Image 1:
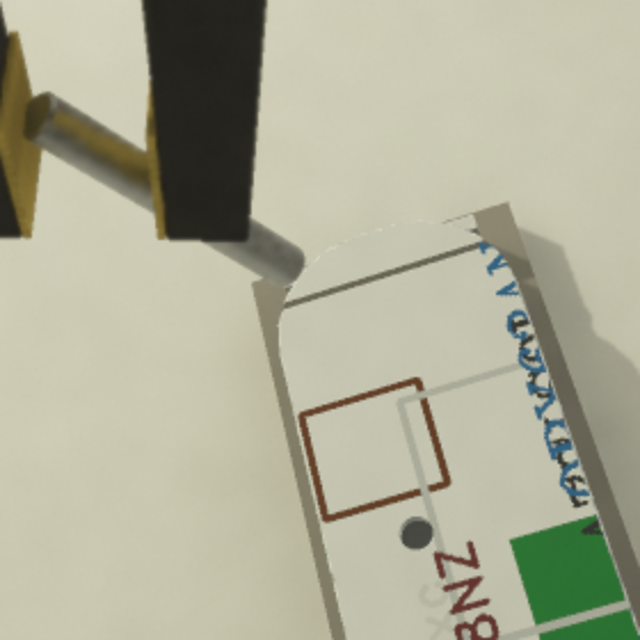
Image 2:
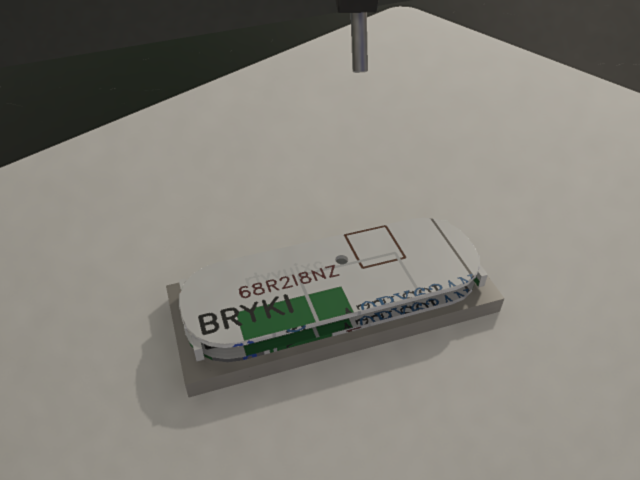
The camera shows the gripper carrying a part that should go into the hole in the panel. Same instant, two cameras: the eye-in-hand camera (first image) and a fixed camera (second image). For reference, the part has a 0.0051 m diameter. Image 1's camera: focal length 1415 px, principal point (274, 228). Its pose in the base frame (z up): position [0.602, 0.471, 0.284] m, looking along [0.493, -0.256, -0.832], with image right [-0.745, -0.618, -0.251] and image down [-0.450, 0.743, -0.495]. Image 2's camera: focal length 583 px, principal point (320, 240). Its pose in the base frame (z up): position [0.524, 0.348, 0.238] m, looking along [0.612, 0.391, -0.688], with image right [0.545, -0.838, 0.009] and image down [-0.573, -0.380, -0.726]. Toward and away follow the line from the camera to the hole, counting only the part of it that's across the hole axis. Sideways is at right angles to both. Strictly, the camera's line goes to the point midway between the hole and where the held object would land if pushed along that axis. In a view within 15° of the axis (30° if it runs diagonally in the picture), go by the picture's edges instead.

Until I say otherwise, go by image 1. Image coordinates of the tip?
(289, 267)
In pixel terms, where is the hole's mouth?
(416, 533)
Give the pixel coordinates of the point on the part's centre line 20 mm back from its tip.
(171, 196)
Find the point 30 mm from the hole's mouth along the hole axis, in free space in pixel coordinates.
(381, 468)
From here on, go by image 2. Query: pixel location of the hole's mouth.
(341, 259)
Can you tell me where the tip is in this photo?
(360, 72)
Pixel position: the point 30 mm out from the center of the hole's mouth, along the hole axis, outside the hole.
(344, 206)
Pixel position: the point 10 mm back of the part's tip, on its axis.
(359, 39)
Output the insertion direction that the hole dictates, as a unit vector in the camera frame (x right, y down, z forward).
[-0.01, 0.73, 0.69]
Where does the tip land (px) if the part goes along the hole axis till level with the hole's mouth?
(348, 259)
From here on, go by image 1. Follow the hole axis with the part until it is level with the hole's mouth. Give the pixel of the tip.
(416, 515)
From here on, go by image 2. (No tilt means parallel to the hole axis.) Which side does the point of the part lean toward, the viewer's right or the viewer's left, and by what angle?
The viewer's right, 5°
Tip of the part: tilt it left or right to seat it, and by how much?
Left by 5°
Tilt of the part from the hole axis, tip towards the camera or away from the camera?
towards
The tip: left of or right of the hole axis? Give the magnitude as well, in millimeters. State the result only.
right, 3.0 mm
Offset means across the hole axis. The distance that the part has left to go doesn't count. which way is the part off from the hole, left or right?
right
